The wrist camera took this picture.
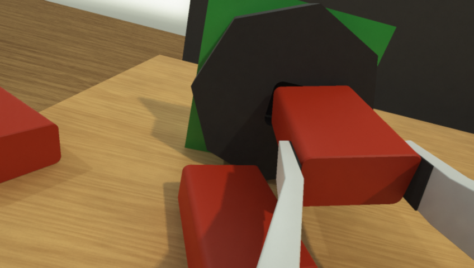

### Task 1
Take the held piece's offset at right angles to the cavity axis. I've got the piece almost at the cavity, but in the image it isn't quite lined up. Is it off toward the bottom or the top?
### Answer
top

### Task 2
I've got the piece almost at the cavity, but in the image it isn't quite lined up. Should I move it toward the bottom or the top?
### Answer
bottom

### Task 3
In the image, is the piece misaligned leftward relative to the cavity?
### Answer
No

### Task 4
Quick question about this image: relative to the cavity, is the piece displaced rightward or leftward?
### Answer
It's displaced rightward.

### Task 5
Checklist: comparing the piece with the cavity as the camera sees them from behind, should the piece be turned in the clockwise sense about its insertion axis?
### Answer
Yes

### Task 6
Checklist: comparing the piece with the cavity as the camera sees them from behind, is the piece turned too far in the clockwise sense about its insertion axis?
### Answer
No

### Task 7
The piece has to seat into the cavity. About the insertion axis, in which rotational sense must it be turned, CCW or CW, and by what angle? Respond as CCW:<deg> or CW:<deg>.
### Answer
CW:13.6

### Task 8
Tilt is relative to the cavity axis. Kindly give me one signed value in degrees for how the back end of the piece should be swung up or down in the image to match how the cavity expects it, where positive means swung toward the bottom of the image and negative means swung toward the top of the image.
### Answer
-6.0°

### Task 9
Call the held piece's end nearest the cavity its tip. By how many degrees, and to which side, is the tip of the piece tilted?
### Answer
1.7° to the left

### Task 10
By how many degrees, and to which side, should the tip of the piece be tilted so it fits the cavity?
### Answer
1.7° to the right

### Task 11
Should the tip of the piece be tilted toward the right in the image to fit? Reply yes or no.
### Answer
yes
